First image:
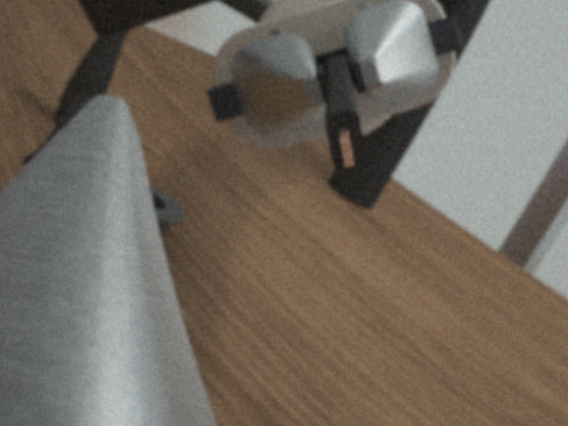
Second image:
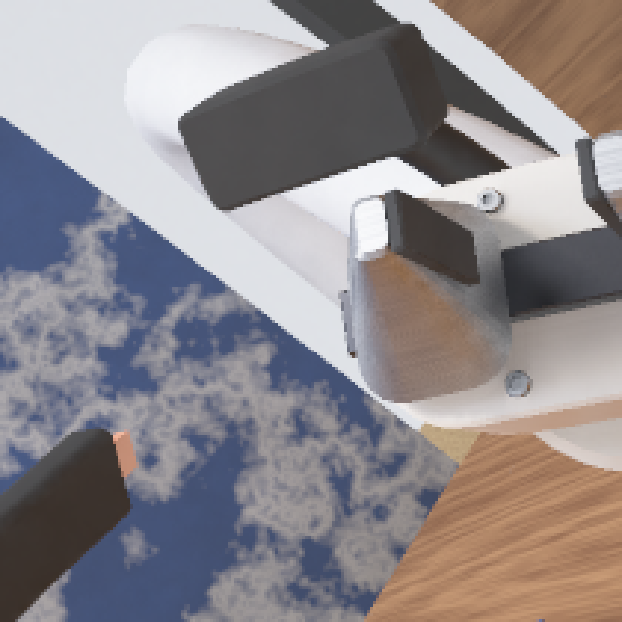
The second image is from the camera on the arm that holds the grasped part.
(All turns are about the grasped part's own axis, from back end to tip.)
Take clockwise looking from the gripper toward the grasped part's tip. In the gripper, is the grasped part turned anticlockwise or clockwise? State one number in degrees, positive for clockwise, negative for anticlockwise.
-7

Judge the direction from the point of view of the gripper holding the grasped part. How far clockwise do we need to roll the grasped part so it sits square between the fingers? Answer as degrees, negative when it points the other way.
7
